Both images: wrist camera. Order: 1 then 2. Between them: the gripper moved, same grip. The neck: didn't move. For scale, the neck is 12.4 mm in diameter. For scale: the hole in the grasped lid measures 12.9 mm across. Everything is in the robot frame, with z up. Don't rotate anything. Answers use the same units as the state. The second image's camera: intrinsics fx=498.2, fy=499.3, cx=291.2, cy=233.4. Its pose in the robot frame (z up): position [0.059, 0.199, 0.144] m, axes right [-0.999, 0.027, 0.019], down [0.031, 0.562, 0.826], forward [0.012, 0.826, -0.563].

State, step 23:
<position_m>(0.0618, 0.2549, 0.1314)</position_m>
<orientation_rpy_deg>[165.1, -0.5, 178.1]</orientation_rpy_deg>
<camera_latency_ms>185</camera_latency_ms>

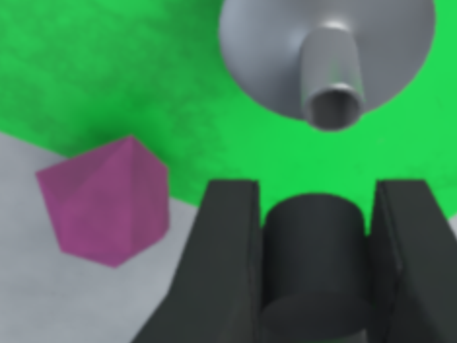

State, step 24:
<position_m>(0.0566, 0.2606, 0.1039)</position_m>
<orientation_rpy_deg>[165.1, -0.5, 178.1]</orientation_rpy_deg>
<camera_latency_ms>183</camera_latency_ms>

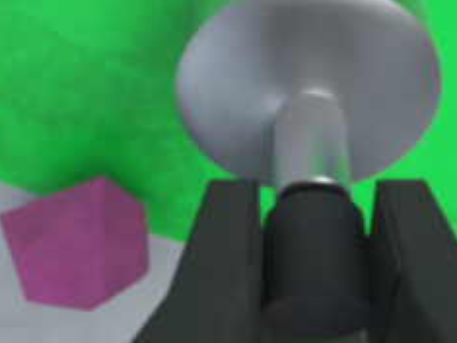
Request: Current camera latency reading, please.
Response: 183 ms

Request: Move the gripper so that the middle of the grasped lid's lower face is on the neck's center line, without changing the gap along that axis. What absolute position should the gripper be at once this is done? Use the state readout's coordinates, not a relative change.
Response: (0.0566, 0.2607, 0.1039)

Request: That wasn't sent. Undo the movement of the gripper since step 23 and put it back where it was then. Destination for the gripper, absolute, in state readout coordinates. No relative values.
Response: (0.0618, 0.2549, 0.1314)
